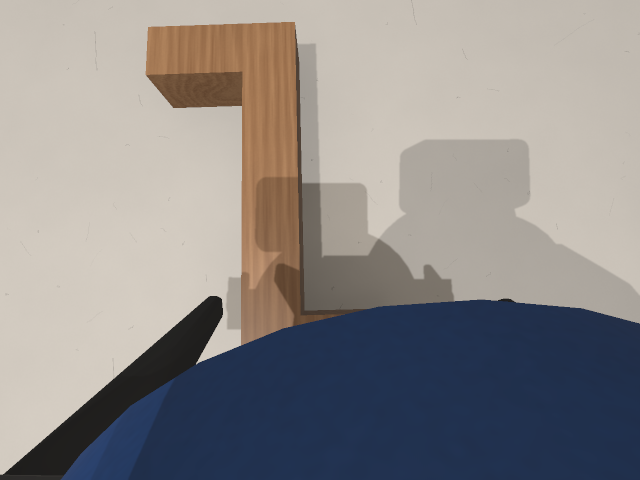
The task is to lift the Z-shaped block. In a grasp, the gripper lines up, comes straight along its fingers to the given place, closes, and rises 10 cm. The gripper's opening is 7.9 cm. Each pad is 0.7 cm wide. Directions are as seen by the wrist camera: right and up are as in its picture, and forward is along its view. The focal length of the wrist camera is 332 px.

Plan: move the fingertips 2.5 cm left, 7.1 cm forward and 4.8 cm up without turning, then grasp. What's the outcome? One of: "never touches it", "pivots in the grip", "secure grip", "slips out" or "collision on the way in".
secure grip
